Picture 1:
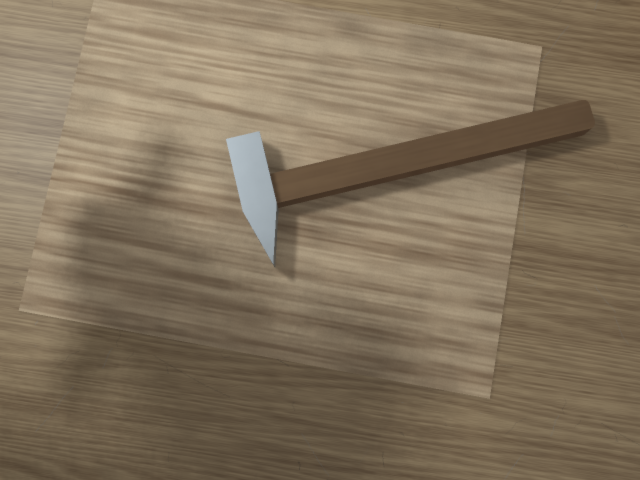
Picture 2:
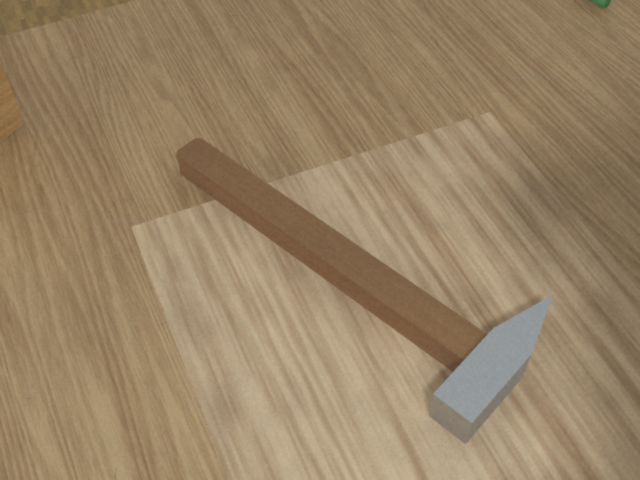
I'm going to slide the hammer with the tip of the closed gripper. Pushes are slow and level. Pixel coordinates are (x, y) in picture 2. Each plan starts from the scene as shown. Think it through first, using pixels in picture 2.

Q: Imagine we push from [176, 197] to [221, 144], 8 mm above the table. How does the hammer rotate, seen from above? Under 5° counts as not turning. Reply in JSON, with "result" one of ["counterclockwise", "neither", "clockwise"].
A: Center of mass: [464, 351]
Looking along the push, its line passes 189 mm left of the center of mass.
Pushing on the left turns it clockwise.
Answer: {"result": "clockwise"}

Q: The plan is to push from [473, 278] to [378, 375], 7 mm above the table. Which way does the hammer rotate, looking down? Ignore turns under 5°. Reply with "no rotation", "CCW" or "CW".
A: Center of mass: [464, 351]
Looking along the push, its line passes 25 mm right of the center of mass.
Pushing on the right turns it counterclockwise.
Answer: CCW

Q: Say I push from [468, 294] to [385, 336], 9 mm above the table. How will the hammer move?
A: Center of mass: [464, 351]
Looking along the push, its line passes 28 mm right of the center of mass.
Pushing on the right turns it counterclockwise.
Answer: It slides, and turns counterclockwise by about 35° (seen from above).

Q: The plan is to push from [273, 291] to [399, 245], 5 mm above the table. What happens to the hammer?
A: Center of mass: [464, 351]
Looking along the push, its line passes 78 mm left of the center of mass.
Pushing on the left turns it clockwise.
Answer: It slides, and turns clockwise by about 35° (seen from above).

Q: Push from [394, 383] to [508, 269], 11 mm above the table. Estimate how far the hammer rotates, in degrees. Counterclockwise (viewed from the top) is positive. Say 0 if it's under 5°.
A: Center of mass: [464, 351]
Looking along the push, its line passes 14 mm left of the center of mass.
Pushing on the left turns it clockwise.
Answer: -63
